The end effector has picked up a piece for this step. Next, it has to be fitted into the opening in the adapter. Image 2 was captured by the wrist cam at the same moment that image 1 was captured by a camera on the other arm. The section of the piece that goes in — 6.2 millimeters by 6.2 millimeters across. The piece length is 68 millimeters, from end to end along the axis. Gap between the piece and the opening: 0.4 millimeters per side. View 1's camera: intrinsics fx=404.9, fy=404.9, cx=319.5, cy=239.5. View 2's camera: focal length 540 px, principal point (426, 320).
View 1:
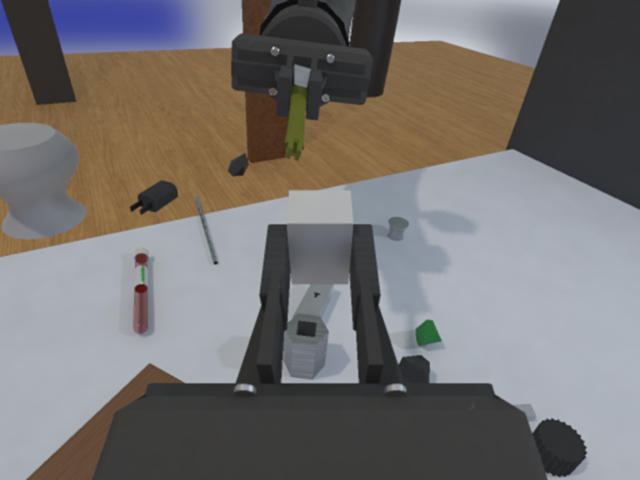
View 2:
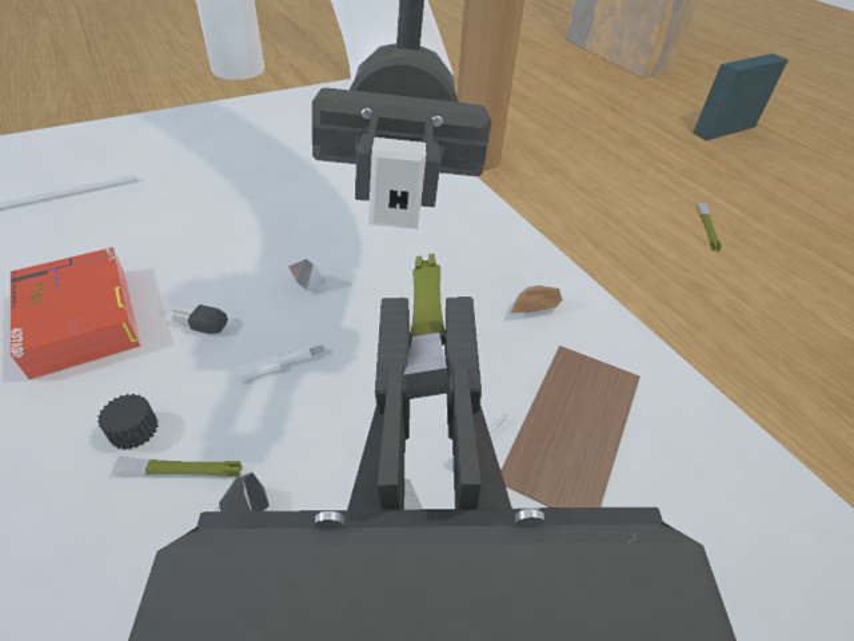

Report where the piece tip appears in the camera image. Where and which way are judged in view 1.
(293, 154)

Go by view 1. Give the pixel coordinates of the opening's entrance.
(316, 224)

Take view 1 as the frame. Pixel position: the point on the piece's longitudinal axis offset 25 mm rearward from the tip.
(296, 120)

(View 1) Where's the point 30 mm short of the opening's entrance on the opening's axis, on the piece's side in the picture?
(316, 174)

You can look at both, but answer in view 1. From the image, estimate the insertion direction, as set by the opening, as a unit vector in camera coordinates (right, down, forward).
[0.00, 0.73, -0.68]

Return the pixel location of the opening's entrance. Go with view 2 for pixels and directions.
(398, 199)

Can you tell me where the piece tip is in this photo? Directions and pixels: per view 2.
(426, 263)

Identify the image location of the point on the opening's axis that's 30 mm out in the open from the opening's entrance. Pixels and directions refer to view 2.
(396, 232)

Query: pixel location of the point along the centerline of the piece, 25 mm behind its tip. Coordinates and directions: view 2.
(427, 296)

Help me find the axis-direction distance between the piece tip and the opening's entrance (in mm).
46.8

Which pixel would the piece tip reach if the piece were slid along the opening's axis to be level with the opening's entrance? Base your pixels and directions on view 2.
(424, 207)

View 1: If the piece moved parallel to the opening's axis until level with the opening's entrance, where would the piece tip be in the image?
(288, 228)

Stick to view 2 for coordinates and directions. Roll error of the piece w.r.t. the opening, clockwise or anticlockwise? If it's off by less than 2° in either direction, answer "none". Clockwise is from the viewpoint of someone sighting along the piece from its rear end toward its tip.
anticlockwise

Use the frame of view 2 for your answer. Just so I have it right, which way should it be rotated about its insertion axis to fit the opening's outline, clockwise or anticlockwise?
Clockwise

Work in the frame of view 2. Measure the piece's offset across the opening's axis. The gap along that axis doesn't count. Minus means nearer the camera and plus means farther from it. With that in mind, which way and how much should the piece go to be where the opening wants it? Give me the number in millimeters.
-2.8 mm

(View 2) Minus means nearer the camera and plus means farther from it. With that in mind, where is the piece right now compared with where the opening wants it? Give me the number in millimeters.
+2.8 mm

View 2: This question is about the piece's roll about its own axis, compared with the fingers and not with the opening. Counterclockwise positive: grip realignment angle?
-10.1°

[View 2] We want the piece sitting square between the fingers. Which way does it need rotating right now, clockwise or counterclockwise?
It needs rotating clockwise, by 10.1°.

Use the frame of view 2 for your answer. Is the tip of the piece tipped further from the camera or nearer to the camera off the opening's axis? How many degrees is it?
5.9° further

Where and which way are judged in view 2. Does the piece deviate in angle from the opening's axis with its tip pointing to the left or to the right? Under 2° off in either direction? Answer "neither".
neither
